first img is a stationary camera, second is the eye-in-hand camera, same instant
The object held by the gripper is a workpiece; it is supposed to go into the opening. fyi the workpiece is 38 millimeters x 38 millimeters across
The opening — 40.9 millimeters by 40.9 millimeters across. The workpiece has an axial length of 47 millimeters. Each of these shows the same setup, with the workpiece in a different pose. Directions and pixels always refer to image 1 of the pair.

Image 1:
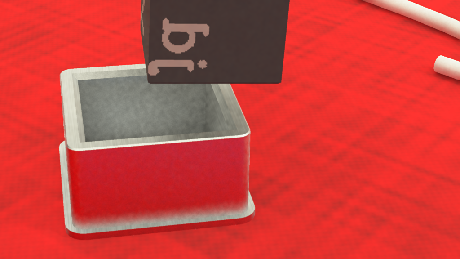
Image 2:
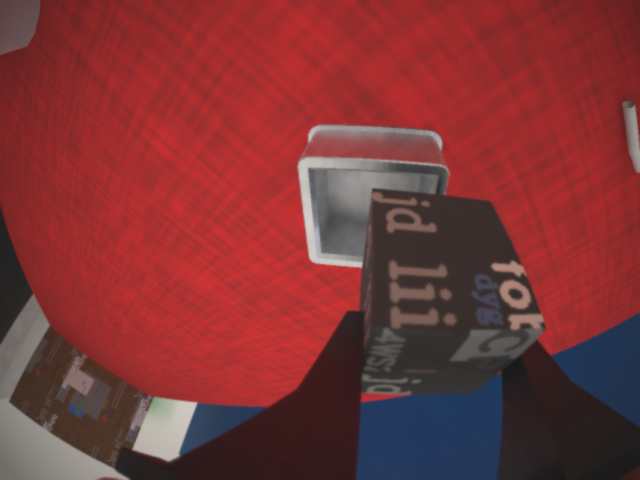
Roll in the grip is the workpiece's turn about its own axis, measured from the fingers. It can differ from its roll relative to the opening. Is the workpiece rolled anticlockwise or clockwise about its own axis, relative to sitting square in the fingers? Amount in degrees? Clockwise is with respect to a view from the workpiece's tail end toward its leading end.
0.9 degrees clockwise

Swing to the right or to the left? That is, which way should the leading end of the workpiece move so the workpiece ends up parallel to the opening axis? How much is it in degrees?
3.0 degrees right

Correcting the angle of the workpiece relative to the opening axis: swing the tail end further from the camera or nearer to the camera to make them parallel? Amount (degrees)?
0.4 degrees nearer

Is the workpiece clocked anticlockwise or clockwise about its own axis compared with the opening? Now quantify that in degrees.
3.2 degrees clockwise

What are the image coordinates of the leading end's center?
(207, 57)

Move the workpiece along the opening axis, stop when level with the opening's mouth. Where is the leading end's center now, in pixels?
(207, 90)

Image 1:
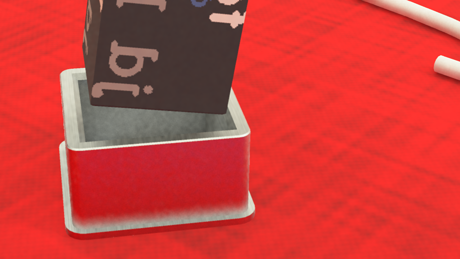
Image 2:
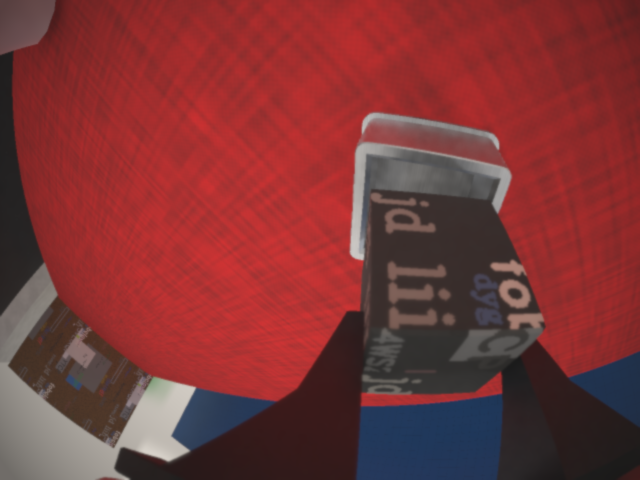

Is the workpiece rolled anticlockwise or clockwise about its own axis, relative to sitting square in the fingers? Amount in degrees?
0.0 degrees

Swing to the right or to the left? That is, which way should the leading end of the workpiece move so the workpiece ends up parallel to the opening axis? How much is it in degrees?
9.3 degrees right

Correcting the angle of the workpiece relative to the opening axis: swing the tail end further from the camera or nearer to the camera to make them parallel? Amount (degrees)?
0.9 degrees nearer

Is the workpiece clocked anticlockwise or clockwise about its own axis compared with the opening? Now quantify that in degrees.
0.0 degrees

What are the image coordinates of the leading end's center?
(150, 81)

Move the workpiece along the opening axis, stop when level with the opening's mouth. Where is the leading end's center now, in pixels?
(151, 103)

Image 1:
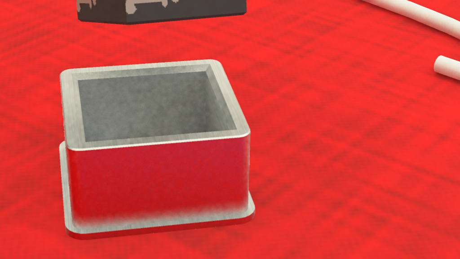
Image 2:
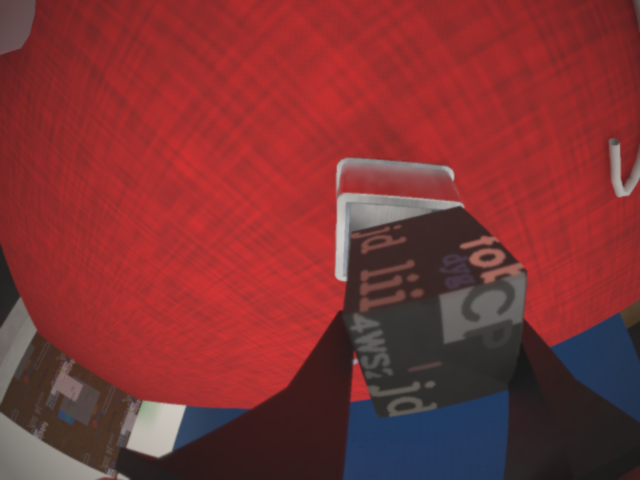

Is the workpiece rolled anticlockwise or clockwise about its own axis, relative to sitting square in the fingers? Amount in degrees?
18.7 degrees anticlockwise

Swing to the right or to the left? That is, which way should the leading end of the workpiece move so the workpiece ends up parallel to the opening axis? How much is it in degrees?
2.5 degrees left

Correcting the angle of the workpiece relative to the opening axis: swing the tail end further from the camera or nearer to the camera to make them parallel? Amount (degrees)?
19.4 degrees nearer

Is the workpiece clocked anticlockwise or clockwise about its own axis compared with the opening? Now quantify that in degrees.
18.7 degrees anticlockwise

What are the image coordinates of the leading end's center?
(160, 18)

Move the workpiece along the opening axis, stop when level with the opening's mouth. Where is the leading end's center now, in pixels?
(161, 82)

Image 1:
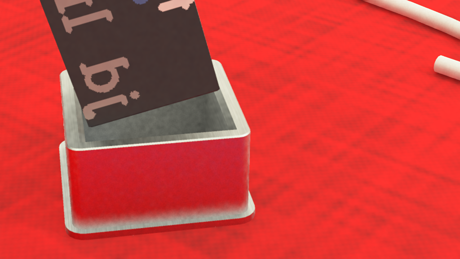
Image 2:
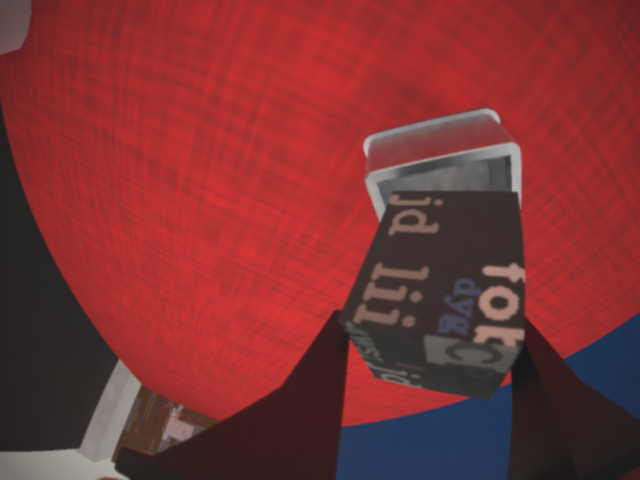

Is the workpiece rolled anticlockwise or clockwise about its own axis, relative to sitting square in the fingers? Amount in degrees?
20.1 degrees anticlockwise

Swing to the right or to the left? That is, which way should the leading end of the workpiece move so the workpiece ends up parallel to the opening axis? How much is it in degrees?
15.0 degrees left

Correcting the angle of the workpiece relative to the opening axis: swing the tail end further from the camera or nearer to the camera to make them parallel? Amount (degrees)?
2.1 degrees further

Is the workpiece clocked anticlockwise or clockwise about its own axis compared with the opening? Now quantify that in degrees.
3.1 degrees clockwise

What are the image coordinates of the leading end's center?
(150, 79)

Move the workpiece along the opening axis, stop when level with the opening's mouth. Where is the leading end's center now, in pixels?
(150, 100)

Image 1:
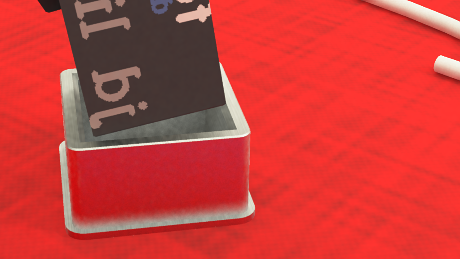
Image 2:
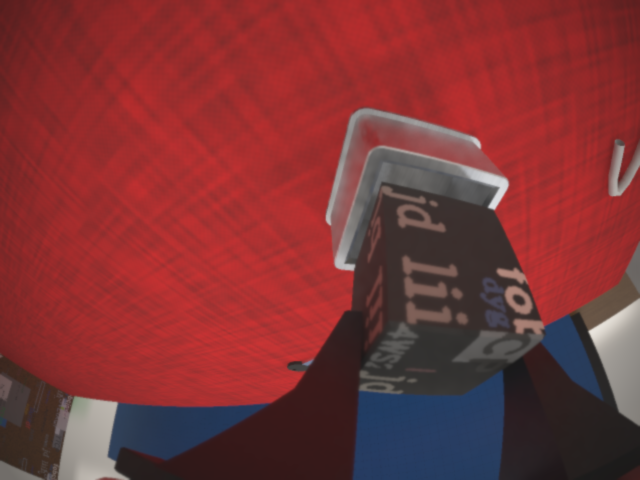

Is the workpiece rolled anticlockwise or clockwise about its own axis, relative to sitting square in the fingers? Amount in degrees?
9.0 degrees clockwise

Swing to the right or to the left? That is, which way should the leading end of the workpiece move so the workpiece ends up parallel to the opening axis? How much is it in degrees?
9.1 degrees left

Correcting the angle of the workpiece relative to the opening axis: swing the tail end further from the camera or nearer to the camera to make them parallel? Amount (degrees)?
0.7 degrees further

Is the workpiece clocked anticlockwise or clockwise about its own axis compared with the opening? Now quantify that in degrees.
2.7 degrees anticlockwise

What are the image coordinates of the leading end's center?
(149, 92)

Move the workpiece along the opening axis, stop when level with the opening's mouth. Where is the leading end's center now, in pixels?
(149, 103)

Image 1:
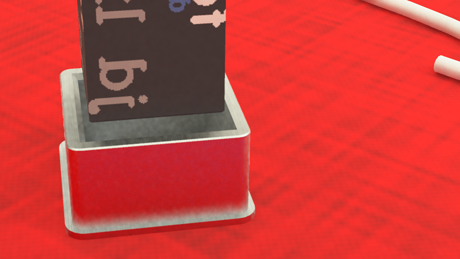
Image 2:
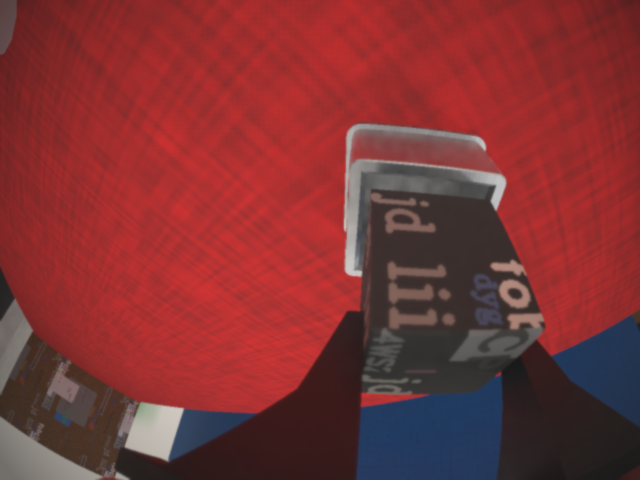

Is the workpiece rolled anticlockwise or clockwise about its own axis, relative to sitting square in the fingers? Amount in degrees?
0.0 degrees

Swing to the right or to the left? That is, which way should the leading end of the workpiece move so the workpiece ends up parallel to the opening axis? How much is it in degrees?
0.0 degrees

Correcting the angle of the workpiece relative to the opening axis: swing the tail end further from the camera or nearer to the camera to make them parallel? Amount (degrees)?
0.0 degrees

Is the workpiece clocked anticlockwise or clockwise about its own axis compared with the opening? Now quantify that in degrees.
0.0 degrees

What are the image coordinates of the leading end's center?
(149, 88)

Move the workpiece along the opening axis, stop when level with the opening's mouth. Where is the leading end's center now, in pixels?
(150, 99)
